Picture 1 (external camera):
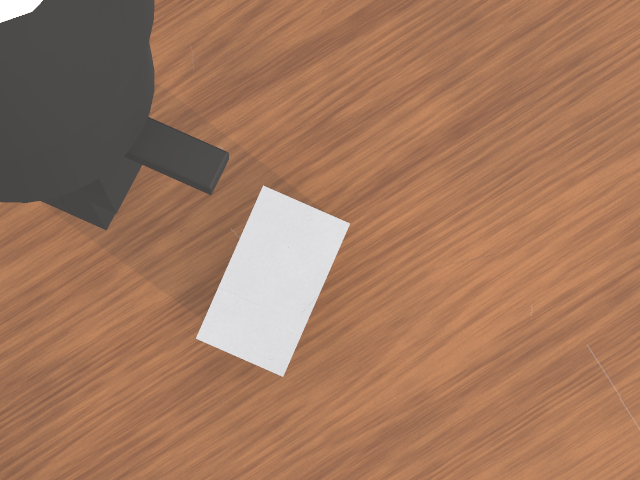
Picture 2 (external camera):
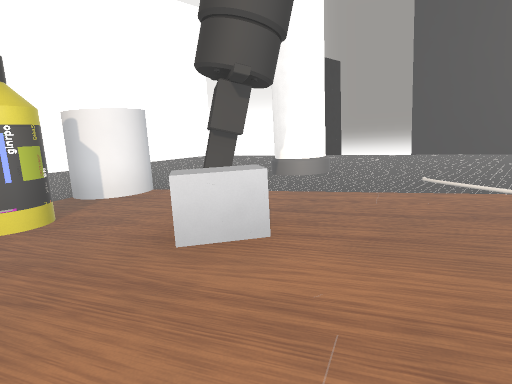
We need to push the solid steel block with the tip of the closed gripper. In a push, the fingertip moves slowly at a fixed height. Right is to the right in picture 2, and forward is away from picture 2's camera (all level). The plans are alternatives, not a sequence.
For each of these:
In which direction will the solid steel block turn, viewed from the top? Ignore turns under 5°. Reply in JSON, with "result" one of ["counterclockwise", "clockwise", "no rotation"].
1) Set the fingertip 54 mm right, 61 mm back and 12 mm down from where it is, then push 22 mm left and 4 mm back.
{"result": "no rotation"}
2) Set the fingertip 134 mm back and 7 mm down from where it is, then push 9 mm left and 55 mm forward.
{"result": "clockwise"}
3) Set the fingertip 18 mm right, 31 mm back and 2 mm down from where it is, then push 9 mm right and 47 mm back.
{"result": "clockwise"}
